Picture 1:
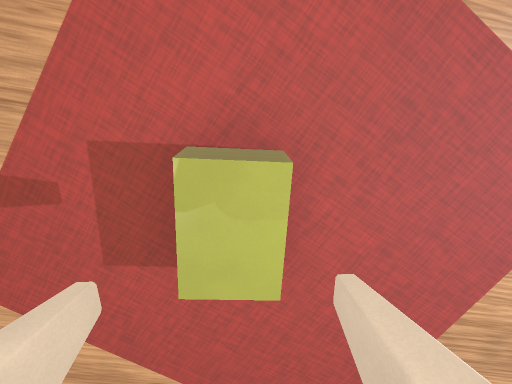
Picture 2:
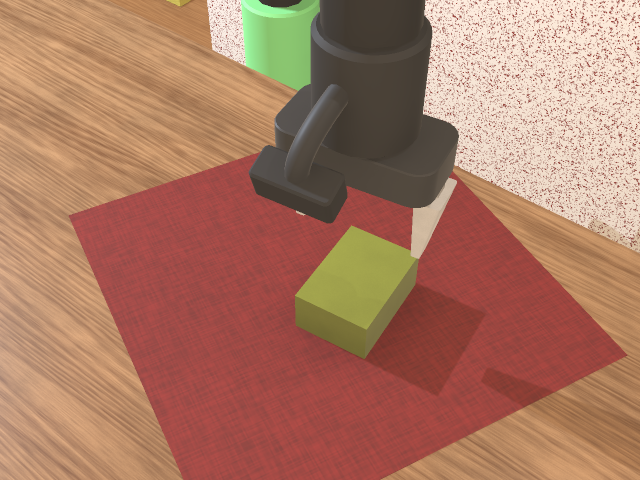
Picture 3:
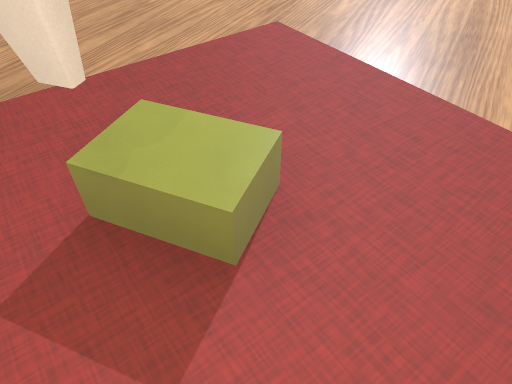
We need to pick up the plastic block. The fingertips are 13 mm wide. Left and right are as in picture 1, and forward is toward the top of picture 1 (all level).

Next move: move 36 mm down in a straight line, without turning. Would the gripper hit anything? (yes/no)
no
